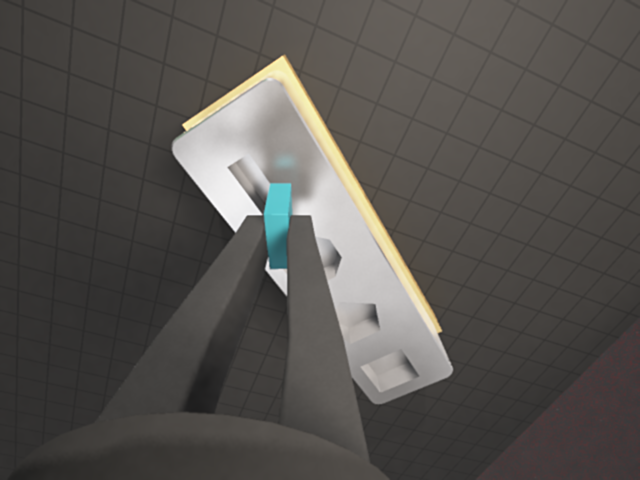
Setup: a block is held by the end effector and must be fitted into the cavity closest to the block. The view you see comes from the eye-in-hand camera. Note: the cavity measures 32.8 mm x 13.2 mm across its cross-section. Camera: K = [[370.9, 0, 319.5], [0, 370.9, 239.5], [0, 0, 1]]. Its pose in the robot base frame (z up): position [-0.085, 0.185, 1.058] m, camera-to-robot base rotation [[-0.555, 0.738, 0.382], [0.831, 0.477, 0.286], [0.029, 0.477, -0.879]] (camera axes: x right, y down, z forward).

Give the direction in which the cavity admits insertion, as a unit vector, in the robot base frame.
[0.00, 0.00, -1.00]
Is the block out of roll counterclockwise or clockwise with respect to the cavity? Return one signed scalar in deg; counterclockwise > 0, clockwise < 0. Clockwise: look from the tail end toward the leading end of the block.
-31
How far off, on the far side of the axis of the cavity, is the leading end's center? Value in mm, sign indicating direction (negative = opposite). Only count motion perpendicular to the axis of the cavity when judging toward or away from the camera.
3.9
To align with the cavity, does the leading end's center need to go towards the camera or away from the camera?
towards
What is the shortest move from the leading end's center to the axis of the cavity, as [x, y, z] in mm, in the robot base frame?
[0.8, -15.1, 0.0]
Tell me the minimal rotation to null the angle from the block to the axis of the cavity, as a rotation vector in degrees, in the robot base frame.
[4, -6, 0]
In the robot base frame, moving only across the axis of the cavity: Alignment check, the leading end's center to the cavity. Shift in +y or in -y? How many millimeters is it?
15.1 mm -y
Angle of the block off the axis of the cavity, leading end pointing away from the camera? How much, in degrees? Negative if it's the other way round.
-7
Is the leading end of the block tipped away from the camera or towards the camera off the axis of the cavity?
towards
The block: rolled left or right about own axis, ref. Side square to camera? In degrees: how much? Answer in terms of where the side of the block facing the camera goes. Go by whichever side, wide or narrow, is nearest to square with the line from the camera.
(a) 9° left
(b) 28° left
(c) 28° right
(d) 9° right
a
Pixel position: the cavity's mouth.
(257, 187)
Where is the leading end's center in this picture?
(282, 210)
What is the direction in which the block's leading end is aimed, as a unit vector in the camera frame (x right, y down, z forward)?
[-0.02, -0.59, 0.81]
